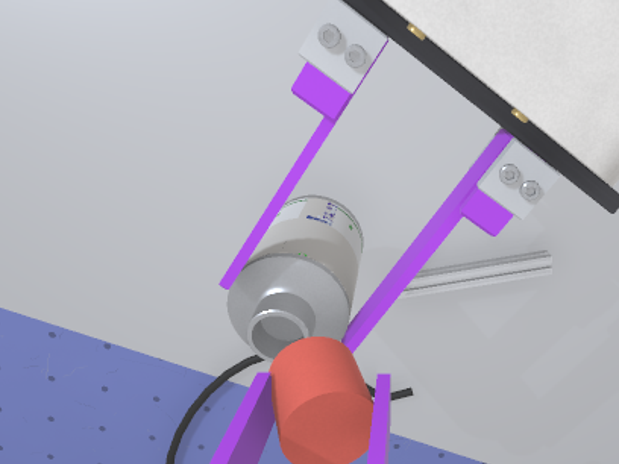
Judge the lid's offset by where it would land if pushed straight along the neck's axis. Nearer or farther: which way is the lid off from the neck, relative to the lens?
Nearer
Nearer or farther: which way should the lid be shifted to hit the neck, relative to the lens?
Farther
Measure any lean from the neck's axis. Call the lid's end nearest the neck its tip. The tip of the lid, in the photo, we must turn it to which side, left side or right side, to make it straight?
right
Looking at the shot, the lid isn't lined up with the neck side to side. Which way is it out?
Right
